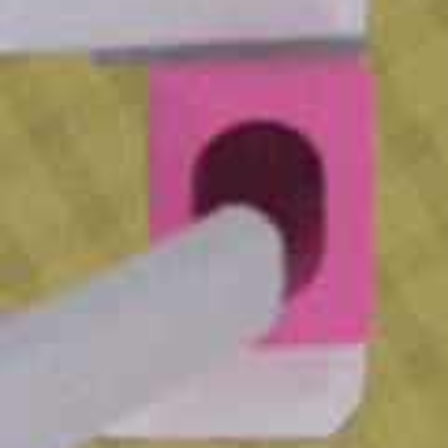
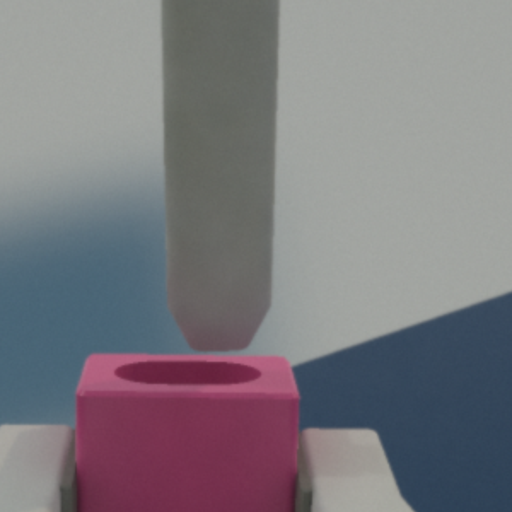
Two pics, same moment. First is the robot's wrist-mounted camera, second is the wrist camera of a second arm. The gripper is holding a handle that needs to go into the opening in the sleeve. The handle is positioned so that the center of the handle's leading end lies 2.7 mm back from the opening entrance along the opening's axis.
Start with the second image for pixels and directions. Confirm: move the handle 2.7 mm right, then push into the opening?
No. That move goes the wrong way. Swing the handle's tail end 19 degrees away from the camera, pivoting on its leading end. Twist it 3 degrees clockwise, as seen from its tail end. Shift the handle 2.7 mm left. Then push it straight in.
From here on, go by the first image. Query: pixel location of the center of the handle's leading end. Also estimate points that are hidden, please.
[260, 261]
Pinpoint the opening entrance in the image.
[258, 213]
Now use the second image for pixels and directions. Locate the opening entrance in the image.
[187, 372]
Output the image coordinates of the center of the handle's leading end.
[219, 342]
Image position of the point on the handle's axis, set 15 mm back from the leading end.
[219, 186]
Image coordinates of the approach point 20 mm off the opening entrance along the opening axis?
[190, 141]
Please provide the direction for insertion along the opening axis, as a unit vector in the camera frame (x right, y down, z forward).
[-0.01, 0.97, 0.26]
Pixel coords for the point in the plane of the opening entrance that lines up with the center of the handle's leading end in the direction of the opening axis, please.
[218, 372]
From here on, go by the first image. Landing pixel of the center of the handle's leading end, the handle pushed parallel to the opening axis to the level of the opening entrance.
[260, 253]
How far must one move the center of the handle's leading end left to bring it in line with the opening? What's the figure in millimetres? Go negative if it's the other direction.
0.4
